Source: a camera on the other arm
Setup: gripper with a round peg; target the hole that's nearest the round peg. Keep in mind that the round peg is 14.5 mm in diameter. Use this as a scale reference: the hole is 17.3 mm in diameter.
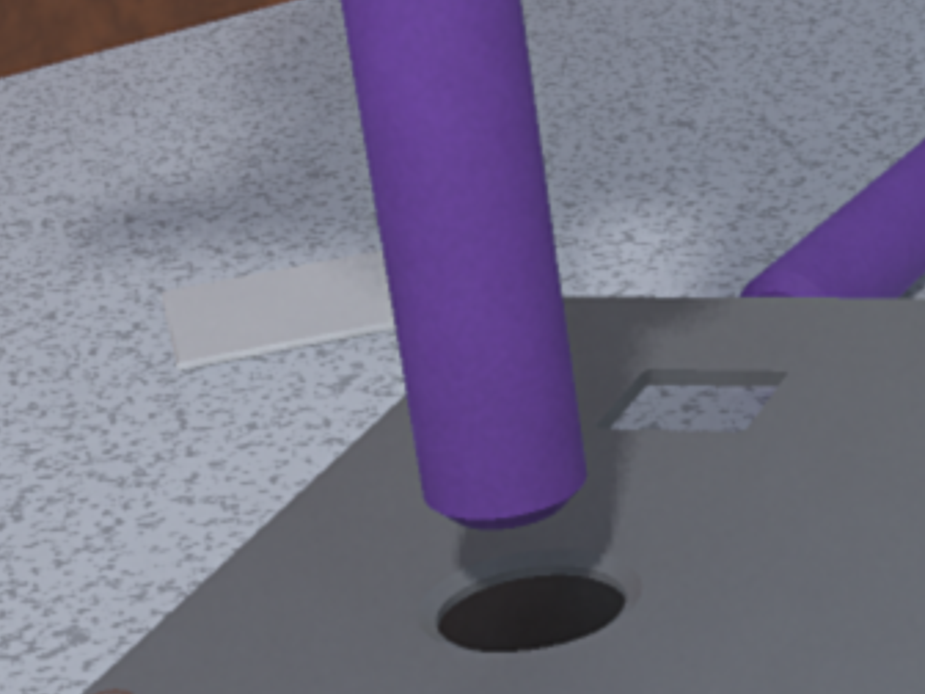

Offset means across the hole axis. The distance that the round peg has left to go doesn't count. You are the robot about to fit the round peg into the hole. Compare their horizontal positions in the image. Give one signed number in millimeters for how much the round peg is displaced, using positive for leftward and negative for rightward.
+0.6 mm
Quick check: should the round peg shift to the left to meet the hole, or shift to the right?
It should shift to the right.
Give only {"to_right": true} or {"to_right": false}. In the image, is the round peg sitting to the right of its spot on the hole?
{"to_right": false}
